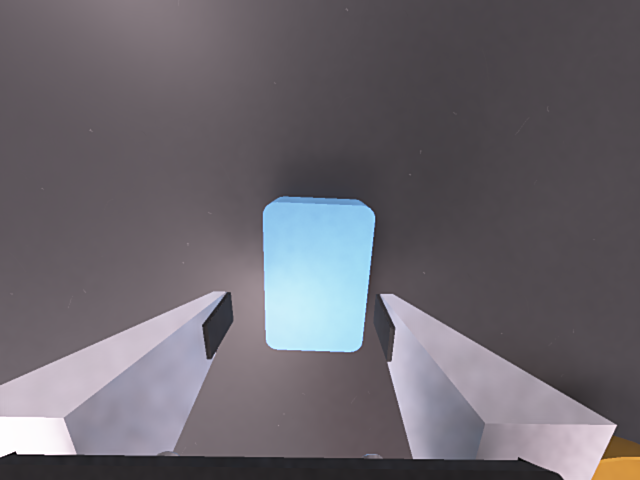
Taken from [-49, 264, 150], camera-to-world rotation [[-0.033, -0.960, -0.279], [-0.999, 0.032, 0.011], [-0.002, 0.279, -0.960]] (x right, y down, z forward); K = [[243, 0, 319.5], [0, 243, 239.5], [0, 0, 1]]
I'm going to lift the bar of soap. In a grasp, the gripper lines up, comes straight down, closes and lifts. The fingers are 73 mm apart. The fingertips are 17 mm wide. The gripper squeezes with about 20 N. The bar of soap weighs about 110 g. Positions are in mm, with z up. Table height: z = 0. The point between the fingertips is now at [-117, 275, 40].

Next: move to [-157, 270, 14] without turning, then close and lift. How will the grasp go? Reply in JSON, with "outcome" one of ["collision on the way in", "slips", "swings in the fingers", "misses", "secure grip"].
{"outcome": "secure grip"}

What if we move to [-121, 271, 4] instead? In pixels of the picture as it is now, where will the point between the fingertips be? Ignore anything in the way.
[312, 283]

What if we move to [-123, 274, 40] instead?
[305, 317]
